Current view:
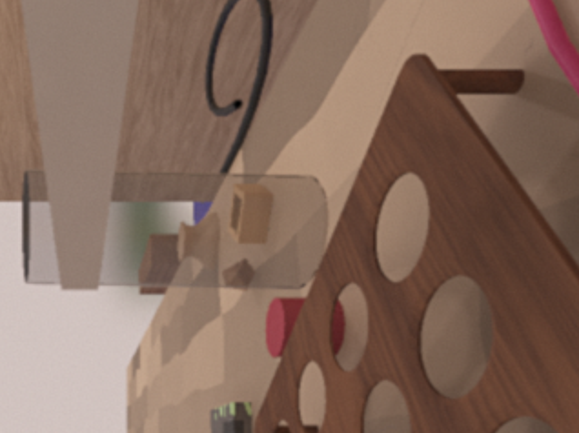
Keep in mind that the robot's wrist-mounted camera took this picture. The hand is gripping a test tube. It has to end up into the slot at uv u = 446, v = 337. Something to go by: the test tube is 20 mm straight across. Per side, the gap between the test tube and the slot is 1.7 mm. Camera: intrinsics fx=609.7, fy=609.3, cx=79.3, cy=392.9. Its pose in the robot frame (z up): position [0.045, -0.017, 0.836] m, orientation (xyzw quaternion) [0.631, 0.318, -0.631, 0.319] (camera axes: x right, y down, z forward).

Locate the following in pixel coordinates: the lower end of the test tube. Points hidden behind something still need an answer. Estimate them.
(307, 233)
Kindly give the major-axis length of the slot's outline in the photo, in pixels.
124
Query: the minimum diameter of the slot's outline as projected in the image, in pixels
74
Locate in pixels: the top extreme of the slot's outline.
(453, 275)
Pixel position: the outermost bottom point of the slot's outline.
(440, 397)
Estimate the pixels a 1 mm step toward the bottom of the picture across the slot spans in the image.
5.3
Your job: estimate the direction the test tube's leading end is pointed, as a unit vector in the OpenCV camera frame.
[1.00, 0.02, 0.01]
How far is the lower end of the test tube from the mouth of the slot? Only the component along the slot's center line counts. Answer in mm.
29 mm
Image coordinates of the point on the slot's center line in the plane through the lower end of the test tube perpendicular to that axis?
(296, 337)
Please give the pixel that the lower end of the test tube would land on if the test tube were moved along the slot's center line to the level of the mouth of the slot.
(465, 233)
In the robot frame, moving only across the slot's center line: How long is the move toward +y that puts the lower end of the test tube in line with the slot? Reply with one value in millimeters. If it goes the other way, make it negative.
-16
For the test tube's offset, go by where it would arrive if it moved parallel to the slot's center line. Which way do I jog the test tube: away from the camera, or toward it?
away
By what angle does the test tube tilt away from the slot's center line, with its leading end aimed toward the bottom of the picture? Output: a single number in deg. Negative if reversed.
1.1
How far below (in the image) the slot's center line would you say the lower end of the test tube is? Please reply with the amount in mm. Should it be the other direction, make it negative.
-19
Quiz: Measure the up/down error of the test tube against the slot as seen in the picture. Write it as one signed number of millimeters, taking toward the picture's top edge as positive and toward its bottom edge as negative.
+19 mm
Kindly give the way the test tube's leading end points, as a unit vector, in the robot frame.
[0.01, -0.02, -1.00]
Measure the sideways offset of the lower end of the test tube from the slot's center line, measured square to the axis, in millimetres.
19
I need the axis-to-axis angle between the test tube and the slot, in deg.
1.2
